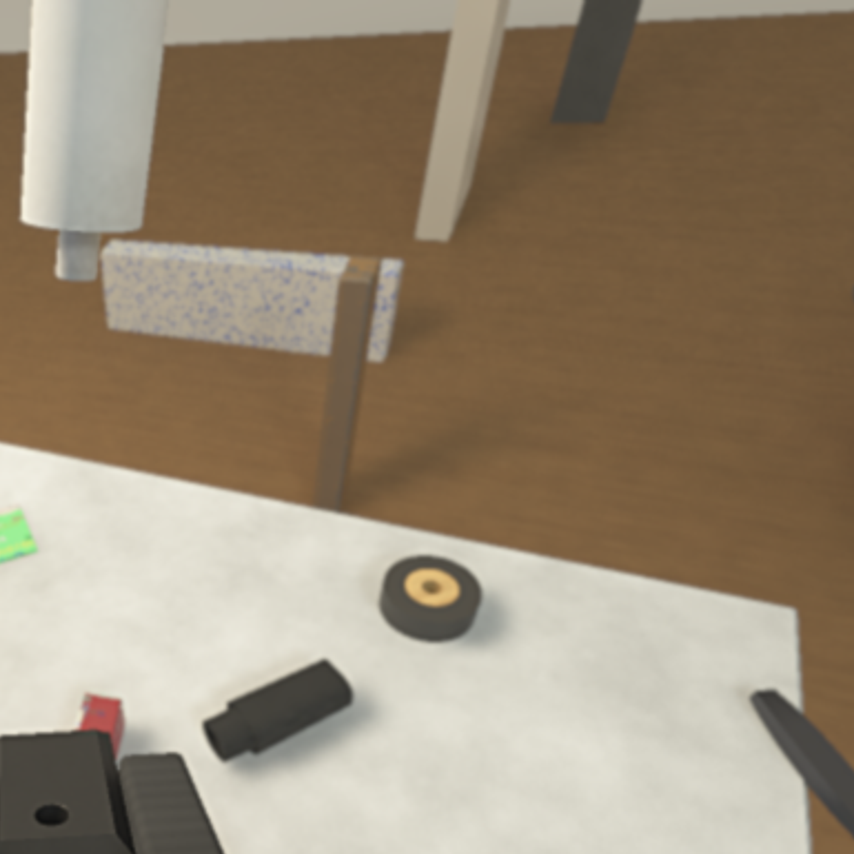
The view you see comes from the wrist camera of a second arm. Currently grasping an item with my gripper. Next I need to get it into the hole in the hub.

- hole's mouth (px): (51, 814)
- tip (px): (76, 276)
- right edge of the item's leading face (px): (96, 277)
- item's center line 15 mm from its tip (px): (92, 88)
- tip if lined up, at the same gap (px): (15, 281)
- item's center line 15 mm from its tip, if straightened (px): (68, 92)
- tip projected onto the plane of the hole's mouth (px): (99, 798)
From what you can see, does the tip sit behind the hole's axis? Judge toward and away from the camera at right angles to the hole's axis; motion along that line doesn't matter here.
yes
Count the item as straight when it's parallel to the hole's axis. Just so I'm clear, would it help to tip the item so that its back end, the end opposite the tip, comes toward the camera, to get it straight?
No
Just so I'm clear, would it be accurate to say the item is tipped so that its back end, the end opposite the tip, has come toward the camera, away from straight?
Yes
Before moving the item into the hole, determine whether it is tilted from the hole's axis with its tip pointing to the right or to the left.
left
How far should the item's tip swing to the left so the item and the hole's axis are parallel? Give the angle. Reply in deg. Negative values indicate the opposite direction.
-7
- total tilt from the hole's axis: 13 degrees
